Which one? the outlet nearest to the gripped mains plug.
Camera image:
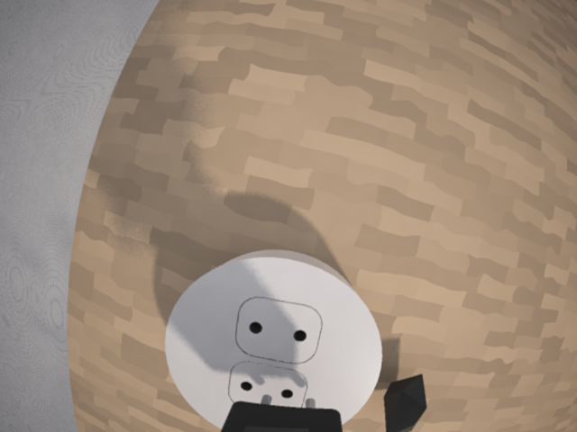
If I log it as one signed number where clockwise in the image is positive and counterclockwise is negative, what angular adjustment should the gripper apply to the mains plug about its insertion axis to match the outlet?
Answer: 7°
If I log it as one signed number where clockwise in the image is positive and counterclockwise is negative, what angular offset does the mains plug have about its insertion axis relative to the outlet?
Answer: -7°
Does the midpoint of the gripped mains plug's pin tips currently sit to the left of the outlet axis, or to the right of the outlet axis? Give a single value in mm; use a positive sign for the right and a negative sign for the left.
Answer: +10.4
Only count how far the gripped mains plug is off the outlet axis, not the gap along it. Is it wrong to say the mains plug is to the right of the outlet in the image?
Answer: No
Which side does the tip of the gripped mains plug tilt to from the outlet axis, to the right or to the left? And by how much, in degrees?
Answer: 2 deg right
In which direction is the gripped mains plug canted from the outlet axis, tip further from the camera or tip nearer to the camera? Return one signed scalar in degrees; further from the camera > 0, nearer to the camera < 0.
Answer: -2
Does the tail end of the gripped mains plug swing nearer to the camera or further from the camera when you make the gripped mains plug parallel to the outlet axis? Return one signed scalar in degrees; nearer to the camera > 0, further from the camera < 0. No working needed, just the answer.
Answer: +2
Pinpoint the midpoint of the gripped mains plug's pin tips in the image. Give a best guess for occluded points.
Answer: (288, 399)
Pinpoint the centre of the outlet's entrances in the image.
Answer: (266, 390)
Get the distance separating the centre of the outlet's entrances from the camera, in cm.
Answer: 13.4 cm
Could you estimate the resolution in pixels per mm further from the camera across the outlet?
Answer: 1.7
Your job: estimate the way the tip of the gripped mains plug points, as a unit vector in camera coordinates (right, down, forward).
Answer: [0.10, -0.02, 0.99]
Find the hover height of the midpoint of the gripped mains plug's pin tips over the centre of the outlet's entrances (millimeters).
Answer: 5.9
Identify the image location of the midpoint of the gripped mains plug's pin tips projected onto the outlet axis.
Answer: (265, 397)
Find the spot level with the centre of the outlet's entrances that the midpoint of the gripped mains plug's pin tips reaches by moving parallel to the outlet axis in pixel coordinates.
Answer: (289, 392)
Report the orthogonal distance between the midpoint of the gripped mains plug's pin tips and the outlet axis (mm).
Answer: 10.4
